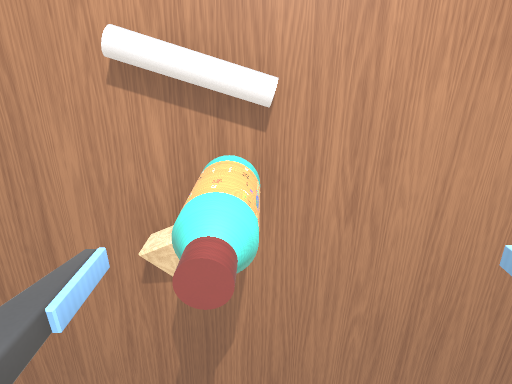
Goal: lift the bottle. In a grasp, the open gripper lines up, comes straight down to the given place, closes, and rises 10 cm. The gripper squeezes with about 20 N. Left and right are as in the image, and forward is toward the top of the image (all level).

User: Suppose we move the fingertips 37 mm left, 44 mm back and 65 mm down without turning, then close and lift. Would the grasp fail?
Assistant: No.
